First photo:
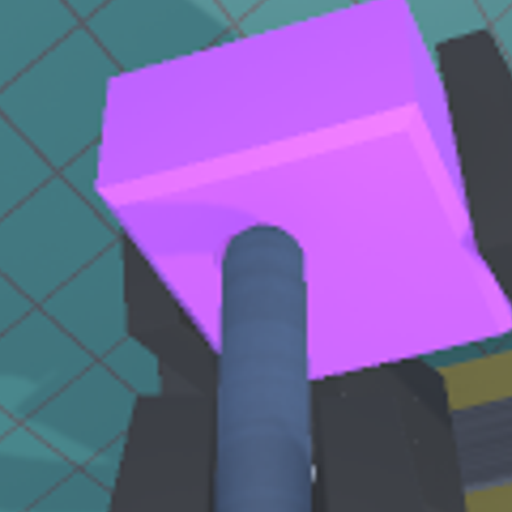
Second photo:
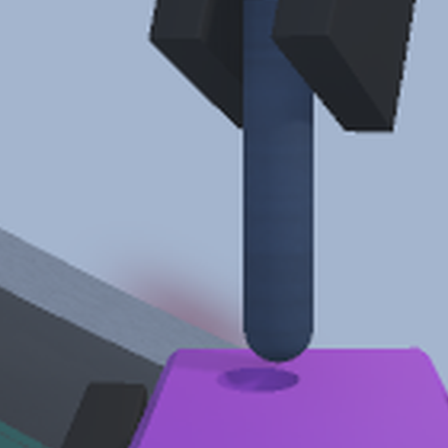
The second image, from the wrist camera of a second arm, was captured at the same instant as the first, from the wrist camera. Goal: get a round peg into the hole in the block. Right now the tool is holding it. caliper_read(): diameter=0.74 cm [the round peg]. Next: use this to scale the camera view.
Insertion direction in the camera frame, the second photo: [0.00, 1.00, -0.05]
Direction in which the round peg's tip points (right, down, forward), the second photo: [0.00, 1.00, -0.05]
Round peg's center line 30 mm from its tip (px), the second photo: [278, 79]
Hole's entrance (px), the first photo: [259, 258]
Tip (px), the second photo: [278, 360]
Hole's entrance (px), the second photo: [257, 379]
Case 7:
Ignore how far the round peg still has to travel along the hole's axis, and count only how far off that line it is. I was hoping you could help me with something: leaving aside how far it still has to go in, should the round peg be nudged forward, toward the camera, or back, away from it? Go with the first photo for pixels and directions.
back
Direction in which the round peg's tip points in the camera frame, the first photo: [0.00, -0.59, 0.80]
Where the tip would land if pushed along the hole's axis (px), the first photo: [263, 227]
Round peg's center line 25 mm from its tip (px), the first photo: [263, 475]
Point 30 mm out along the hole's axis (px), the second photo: [257, 87]
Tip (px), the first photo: [263, 234]
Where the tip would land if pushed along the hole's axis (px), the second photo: [278, 368]
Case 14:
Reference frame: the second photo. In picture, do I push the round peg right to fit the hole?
No
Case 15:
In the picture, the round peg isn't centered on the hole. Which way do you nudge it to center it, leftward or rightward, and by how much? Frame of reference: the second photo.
Leftward, 2 mm
